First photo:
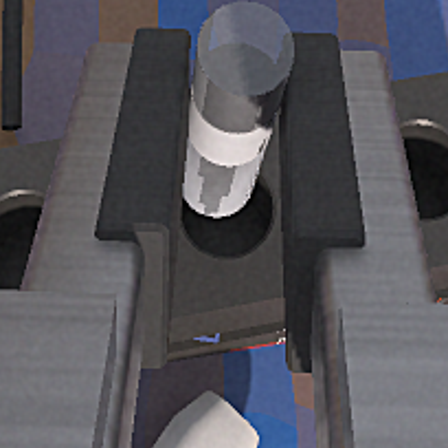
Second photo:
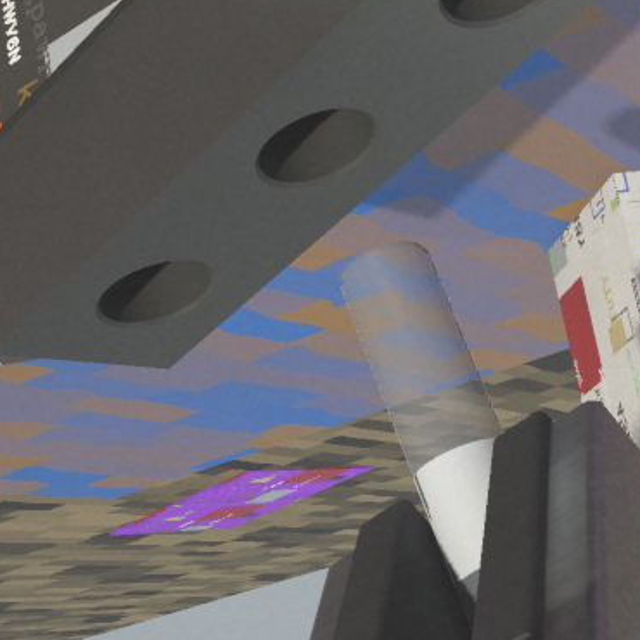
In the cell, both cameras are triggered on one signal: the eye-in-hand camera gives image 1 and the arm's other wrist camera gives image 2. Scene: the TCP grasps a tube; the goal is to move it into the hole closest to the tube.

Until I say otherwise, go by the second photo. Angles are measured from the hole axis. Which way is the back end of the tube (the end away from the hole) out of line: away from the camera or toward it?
Away from the camera
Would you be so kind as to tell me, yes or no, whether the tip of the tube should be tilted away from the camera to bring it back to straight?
Yes
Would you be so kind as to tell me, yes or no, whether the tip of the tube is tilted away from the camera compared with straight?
No
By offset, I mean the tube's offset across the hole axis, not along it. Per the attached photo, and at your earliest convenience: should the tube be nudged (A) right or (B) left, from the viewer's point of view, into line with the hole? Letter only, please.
B
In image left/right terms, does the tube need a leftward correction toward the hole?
Yes
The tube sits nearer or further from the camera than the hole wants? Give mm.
Nearer, 1 mm.
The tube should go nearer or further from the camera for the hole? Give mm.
Further, 1 mm.
